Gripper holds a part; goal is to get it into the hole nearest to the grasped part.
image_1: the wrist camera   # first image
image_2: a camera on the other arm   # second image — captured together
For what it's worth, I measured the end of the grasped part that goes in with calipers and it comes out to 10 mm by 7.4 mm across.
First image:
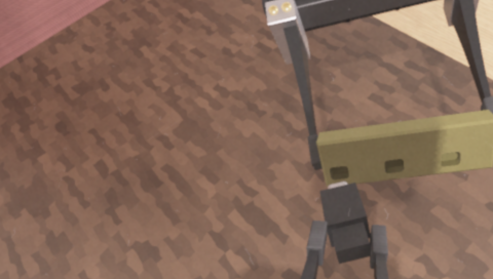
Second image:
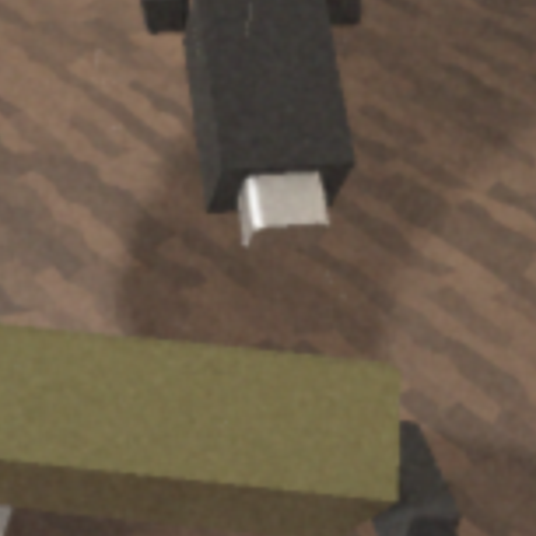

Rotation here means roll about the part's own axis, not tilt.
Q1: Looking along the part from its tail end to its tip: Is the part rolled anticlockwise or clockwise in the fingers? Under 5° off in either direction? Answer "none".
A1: Anticlockwise

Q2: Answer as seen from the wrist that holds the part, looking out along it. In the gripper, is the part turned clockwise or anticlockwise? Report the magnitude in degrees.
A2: 14° anticlockwise

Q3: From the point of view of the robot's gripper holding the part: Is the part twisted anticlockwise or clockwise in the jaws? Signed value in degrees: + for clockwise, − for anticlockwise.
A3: -14

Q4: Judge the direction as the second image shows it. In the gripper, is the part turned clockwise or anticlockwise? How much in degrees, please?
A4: 14° clockwise
